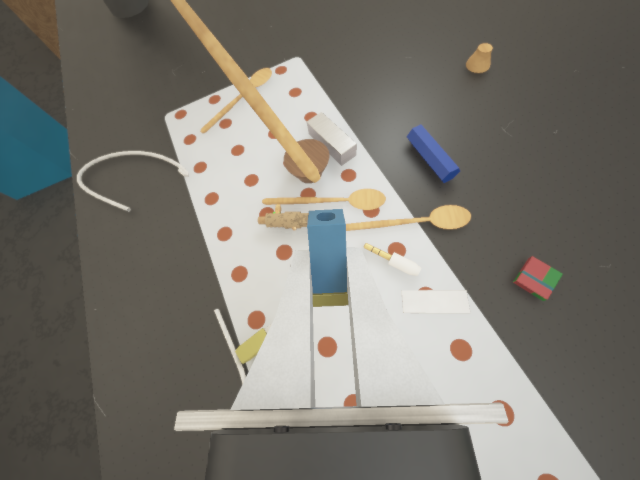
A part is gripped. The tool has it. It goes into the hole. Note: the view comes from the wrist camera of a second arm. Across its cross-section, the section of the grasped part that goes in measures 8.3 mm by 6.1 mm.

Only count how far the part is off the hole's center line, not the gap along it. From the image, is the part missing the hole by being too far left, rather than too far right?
Yes
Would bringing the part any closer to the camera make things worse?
No
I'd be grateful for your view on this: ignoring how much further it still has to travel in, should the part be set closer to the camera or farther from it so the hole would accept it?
closer
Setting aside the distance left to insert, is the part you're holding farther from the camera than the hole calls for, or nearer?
Farther
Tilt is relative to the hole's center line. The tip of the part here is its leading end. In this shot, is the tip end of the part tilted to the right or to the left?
It's tilted to the right.
